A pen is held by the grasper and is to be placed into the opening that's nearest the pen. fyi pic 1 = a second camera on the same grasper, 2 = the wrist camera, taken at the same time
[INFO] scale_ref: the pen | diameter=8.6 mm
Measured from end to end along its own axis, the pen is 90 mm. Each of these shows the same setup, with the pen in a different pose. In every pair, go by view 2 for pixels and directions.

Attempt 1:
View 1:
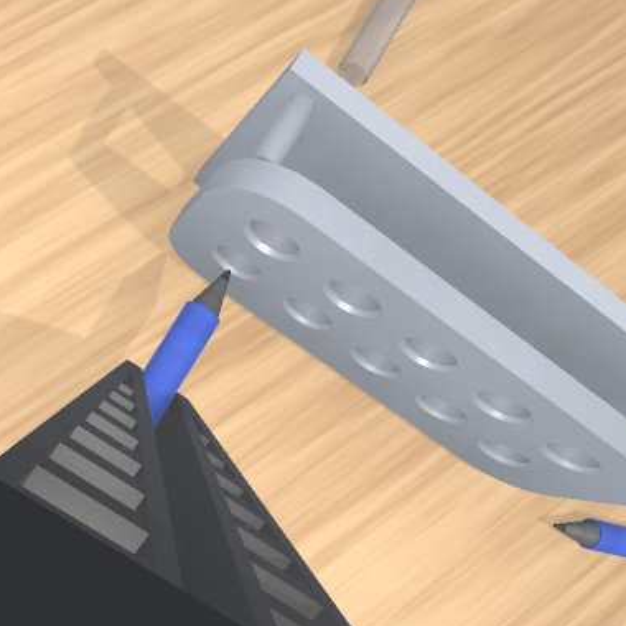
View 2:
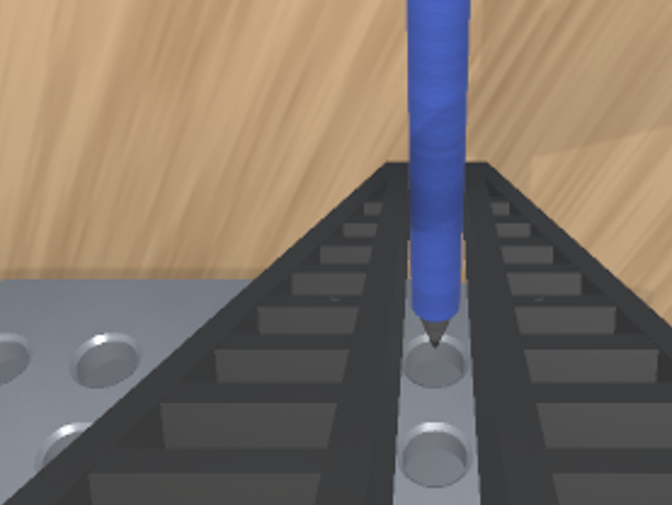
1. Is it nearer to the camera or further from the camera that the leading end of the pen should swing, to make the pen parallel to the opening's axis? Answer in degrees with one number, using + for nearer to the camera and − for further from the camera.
0
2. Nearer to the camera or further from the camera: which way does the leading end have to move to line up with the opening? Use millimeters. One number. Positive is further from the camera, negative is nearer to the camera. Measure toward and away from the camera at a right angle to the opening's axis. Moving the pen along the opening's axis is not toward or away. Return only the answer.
-2.2
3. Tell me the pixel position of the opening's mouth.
(435, 360)

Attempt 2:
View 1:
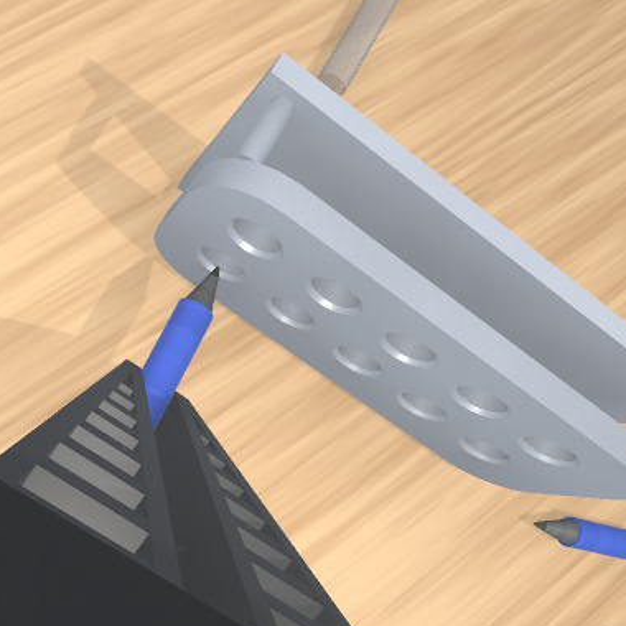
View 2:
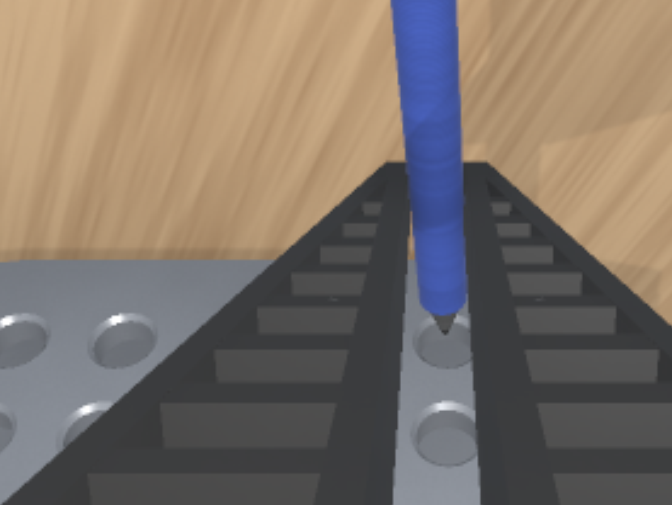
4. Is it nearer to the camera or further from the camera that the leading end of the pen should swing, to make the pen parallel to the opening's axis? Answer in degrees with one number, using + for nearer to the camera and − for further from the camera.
+4
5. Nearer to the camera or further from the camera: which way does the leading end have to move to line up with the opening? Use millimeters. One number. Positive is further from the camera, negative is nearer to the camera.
-1.5
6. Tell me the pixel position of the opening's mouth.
(447, 340)

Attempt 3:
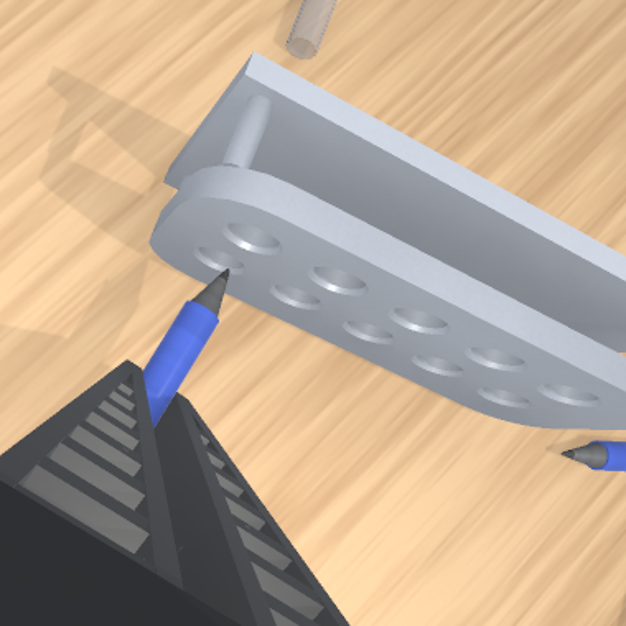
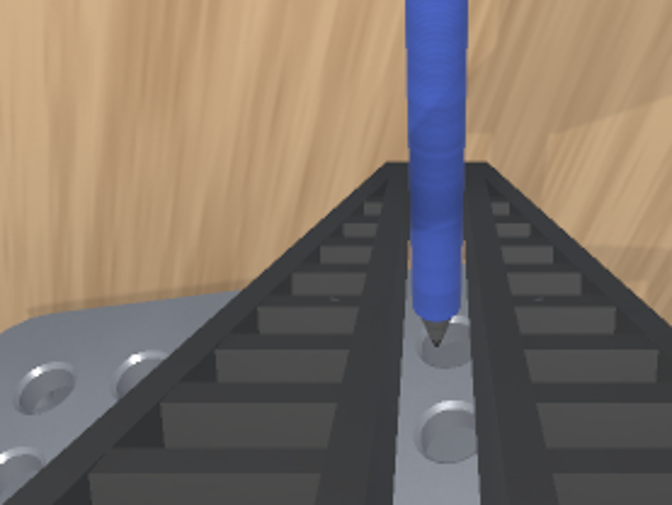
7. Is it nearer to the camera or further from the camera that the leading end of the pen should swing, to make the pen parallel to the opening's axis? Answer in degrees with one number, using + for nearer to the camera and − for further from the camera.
+2
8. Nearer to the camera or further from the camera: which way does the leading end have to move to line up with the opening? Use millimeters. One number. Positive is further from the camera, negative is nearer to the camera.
+1.7
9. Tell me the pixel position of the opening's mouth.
(449, 341)
